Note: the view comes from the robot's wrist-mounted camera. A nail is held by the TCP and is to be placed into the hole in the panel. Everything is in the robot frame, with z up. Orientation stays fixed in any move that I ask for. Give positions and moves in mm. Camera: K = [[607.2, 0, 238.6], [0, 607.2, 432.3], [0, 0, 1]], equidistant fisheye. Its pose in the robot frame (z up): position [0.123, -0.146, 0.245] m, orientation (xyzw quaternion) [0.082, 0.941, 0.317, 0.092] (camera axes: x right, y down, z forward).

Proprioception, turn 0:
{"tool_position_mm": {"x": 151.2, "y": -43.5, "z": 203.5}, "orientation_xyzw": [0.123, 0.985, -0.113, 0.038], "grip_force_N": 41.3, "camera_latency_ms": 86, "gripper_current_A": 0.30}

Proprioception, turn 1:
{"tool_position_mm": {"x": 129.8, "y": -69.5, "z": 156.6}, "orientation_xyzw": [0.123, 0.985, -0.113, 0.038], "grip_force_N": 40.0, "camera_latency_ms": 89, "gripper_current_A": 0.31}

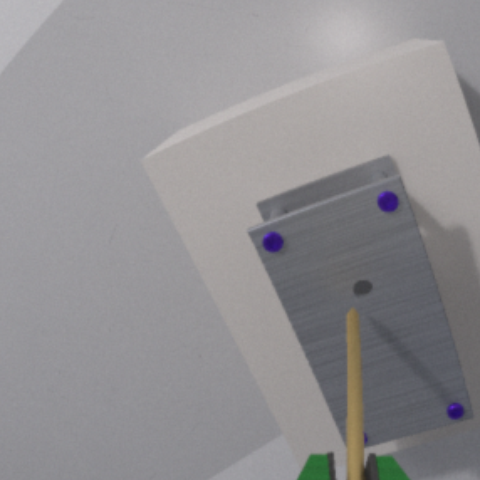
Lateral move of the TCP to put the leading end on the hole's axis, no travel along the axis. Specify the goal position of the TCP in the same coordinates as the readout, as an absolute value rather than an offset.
{"x": 126.2, "y": -72.7, "z": 156.6}

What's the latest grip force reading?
40.0 N

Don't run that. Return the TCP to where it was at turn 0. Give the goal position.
{"x": 151.2, "y": -43.5, "z": 203.5}
